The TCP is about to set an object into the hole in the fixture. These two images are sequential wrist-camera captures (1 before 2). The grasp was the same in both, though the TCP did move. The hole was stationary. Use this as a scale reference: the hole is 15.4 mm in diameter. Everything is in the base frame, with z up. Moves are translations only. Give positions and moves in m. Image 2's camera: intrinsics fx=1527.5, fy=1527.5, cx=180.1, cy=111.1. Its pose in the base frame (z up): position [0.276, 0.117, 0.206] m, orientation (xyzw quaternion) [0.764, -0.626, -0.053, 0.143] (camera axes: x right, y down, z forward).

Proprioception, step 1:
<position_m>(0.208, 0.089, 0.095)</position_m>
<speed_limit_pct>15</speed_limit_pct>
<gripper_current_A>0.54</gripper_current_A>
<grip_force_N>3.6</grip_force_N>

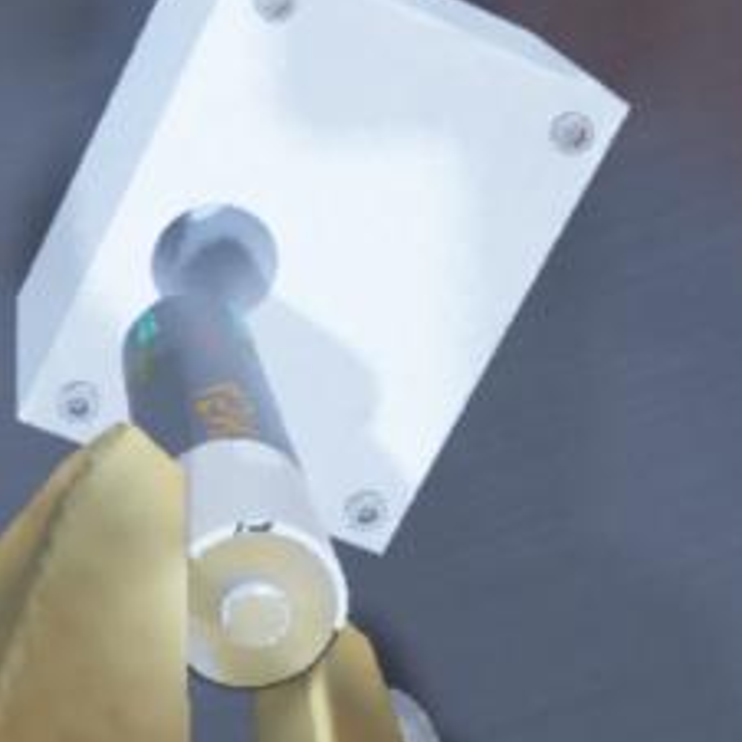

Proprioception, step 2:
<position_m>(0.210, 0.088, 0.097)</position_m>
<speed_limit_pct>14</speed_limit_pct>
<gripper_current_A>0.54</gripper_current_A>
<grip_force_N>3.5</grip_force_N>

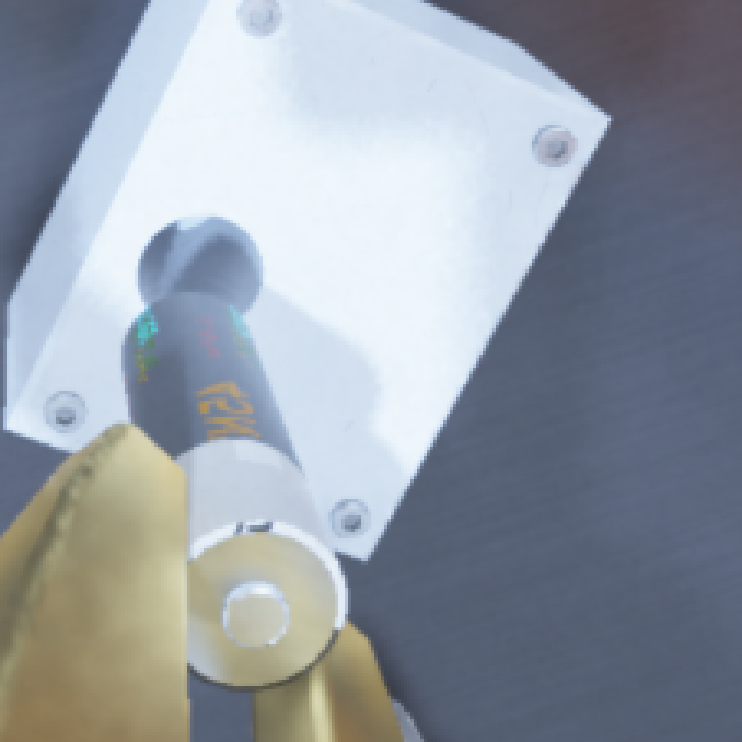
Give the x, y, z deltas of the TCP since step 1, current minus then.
(0.002, -0.001, 0.002)
